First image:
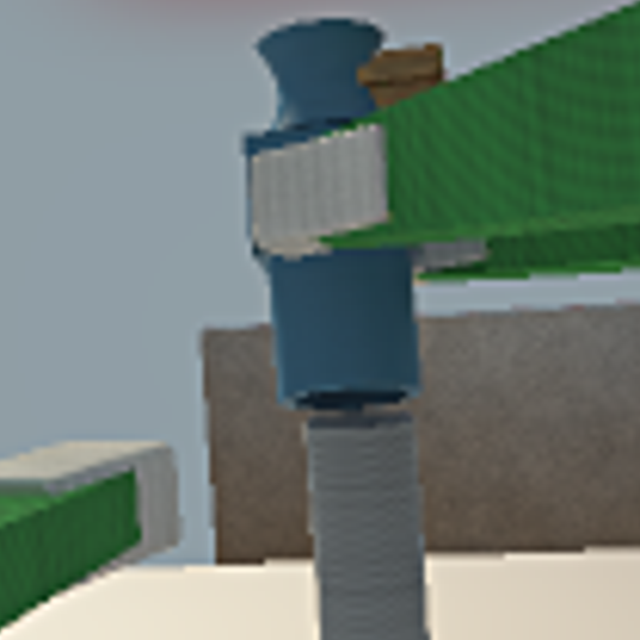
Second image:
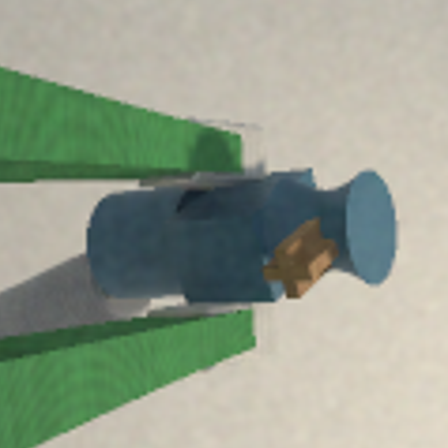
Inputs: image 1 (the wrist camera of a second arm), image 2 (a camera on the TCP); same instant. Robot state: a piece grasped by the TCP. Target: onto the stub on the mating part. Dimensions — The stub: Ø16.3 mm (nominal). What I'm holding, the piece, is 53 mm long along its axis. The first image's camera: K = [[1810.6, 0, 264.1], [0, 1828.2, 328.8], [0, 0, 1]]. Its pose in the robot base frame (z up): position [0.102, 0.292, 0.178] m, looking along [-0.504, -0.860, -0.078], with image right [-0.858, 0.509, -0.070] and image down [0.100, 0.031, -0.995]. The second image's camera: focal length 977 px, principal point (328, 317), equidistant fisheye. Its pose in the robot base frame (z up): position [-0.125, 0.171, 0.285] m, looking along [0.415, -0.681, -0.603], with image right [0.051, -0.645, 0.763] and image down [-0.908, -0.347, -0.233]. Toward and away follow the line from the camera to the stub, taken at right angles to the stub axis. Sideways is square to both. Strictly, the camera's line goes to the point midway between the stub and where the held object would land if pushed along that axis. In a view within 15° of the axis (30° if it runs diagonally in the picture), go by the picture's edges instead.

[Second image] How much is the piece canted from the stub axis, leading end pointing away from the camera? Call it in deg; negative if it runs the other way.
-6
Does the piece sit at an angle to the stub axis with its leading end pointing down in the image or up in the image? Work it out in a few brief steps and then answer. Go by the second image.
Leading end at (121, 245)
50 mm back along its center line: (355, 228)
If it were straight, that would be at (318, 158)
The difference has a component of 79.8 px down in the image
At about 6.12 px/mm, that's 79.8 / 6.12 = 13.0 mm
Its back end leans asin(13.0 / 50) = 15° that way, so its leading end points up in the image
So: up
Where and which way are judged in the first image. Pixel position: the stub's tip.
(359, 413)
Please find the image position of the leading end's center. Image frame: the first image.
(350, 398)
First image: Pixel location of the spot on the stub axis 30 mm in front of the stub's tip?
(345, 206)
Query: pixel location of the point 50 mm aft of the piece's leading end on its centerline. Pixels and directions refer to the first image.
(322, 64)
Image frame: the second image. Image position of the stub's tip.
(126, 277)
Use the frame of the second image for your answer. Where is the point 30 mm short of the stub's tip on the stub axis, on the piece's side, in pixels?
(234, 233)
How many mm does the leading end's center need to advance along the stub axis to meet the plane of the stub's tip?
2.9 mm
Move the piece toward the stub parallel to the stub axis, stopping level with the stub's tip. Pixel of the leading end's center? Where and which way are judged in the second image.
(111, 249)
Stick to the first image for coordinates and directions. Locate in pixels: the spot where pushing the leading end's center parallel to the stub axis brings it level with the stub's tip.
(352, 419)
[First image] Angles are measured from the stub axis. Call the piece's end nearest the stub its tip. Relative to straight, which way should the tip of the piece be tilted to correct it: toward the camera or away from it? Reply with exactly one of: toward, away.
away
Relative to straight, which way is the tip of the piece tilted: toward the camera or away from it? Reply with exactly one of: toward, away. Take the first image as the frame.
toward
